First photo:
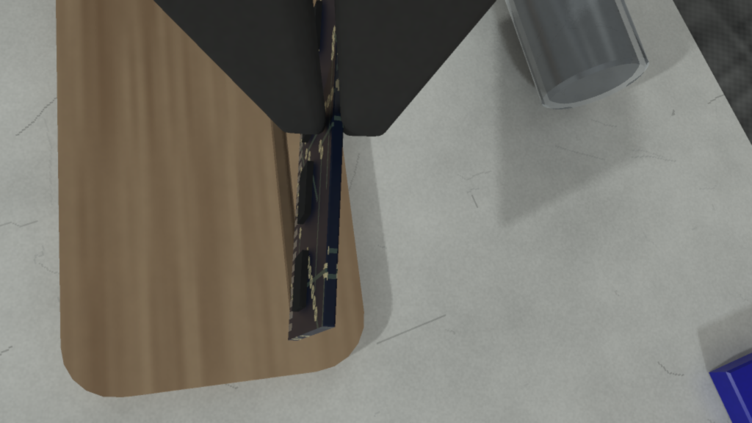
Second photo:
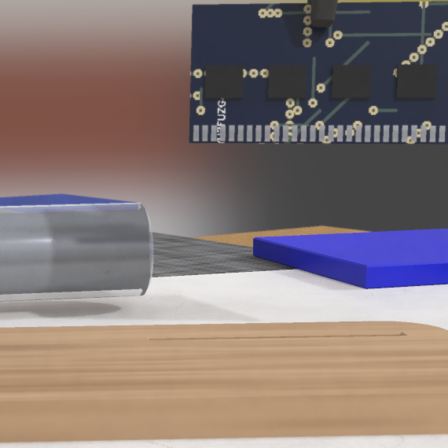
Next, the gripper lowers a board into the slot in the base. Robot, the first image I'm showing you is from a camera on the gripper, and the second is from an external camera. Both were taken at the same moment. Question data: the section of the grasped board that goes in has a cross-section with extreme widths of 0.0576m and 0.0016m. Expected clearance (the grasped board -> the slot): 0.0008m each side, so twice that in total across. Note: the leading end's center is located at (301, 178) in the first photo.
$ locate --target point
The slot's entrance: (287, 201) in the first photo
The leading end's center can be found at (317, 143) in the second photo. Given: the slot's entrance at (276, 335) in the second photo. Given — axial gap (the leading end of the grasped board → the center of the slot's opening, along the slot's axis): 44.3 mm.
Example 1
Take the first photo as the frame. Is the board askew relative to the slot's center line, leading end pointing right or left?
left
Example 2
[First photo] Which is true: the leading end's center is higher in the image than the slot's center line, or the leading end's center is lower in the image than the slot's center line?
lower
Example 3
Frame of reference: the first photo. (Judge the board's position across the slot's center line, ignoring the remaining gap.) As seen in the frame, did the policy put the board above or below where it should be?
Below
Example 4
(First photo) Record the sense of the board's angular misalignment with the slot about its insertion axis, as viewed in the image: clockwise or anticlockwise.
clockwise
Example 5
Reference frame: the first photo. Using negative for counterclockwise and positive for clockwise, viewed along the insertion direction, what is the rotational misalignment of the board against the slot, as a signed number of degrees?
+9°
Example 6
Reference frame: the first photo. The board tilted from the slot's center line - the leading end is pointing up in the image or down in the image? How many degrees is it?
up, 1°
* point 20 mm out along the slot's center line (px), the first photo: (291, 176)
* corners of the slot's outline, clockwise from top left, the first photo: (269, 92), (282, 92), (306, 320), (292, 322)
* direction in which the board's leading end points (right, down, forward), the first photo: [-0.26, 0.25, 0.93]
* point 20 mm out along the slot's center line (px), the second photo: (278, 250)
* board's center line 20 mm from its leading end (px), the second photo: (320, 53)
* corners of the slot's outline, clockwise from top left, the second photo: (148, 336), (400, 332), (405, 335), (150, 339)
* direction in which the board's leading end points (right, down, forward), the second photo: [-0.01, 1.00, 0.08]
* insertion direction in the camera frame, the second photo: [0.01, 0.98, 0.17]
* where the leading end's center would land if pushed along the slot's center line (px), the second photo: (311, 335)
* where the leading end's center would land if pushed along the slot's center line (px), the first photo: (289, 234)
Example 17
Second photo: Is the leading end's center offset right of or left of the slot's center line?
right
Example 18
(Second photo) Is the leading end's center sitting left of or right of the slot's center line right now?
right
